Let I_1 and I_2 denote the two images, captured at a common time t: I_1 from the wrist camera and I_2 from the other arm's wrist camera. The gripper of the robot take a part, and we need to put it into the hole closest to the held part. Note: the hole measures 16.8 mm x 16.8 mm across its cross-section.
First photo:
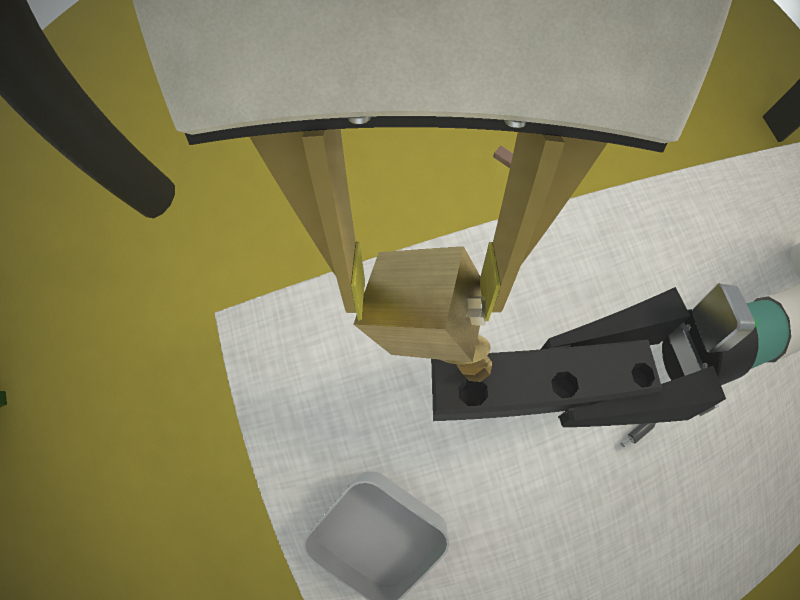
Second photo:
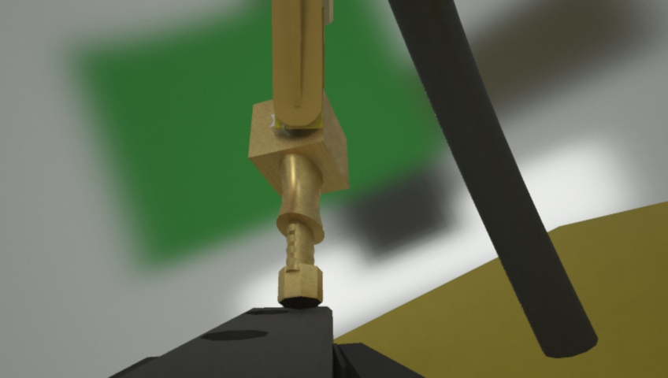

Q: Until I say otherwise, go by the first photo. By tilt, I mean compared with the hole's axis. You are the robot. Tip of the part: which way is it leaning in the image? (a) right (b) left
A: a
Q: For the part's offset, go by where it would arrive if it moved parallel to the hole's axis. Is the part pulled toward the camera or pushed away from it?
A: pushed
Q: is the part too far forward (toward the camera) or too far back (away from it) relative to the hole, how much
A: too far back, 14 mm
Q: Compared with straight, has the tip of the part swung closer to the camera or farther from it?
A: farther
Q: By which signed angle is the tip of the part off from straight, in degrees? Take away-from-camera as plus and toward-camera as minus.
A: +7°
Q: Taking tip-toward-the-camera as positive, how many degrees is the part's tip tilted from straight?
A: -7 degrees
